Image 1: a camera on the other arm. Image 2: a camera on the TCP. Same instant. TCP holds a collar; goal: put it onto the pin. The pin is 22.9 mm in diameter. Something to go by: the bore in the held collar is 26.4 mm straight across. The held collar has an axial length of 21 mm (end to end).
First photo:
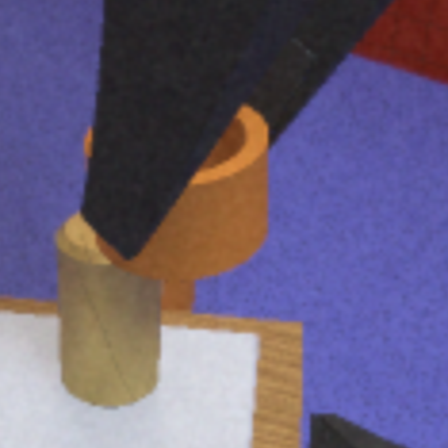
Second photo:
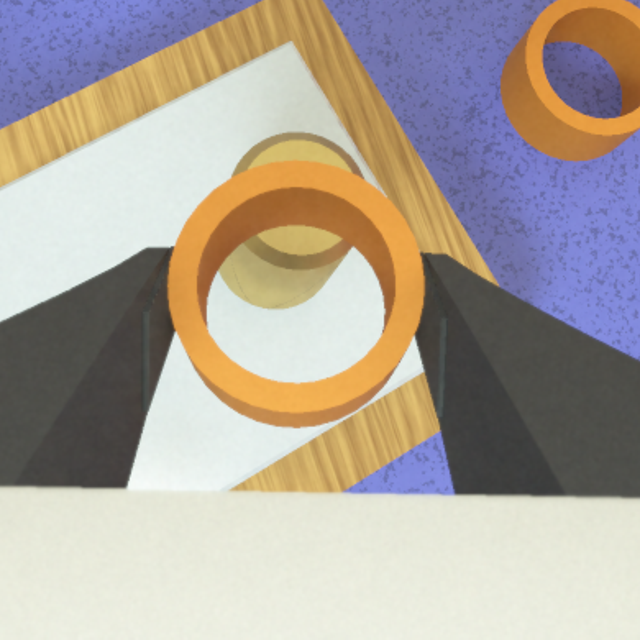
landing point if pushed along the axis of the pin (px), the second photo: (289, 319)
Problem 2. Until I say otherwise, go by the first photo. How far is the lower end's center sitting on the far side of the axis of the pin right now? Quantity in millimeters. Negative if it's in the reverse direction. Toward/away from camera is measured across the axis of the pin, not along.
-13.3
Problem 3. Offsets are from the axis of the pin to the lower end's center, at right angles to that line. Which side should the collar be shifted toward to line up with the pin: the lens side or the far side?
the far side
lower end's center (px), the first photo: (181, 229)
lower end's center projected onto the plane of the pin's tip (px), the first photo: (179, 262)
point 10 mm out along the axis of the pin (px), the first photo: (109, 185)
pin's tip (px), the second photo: (300, 196)
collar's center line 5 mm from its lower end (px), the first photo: (180, 208)
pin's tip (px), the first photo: (109, 228)
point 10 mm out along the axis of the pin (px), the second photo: (308, 180)
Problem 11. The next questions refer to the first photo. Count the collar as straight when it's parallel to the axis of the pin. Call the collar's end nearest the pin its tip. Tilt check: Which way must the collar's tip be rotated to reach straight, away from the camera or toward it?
The tip must be rotated 4° toward the camera.
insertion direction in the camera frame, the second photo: [-0.14, 0.28, 0.95]
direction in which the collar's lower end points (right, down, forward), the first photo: [0.07, 0.76, 0.64]
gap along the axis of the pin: 7.7 mm
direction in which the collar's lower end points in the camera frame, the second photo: [-0.03, 0.30, 0.95]
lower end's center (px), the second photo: (295, 311)
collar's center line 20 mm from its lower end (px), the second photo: (296, 283)
